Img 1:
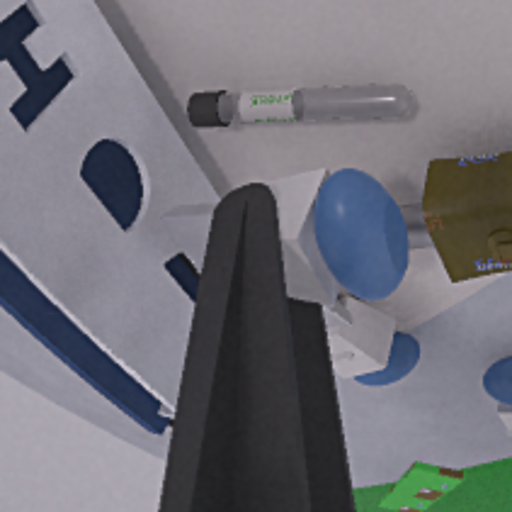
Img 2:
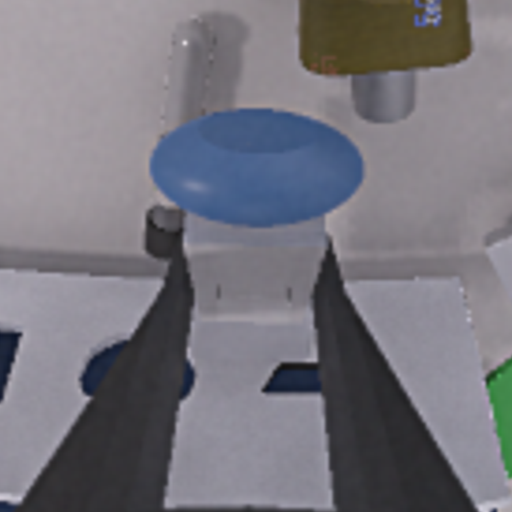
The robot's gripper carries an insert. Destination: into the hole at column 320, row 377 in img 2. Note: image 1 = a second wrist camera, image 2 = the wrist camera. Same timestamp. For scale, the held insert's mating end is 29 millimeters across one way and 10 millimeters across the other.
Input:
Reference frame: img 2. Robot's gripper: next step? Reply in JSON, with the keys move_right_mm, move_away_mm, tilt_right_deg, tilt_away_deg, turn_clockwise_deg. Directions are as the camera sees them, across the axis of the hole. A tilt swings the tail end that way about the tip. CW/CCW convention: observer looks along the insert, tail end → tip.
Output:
{"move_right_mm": 18.1, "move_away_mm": -2.9, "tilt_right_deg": -1, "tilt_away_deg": 3, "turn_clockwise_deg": 0}
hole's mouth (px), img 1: (191, 281)
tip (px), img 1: (188, 237)
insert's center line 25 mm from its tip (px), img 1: (252, 237)
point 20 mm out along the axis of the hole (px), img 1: (238, 281)
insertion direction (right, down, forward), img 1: [-0.85, 0.09, 0.52]
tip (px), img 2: (249, 345)
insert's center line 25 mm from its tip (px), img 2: (252, 281)
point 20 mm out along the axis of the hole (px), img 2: (326, 327)
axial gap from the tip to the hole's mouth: 0.0082 m
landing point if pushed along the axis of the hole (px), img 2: (249, 365)
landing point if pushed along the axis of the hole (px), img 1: (169, 238)
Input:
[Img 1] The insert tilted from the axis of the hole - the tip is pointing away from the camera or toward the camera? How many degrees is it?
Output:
away, 1 deg
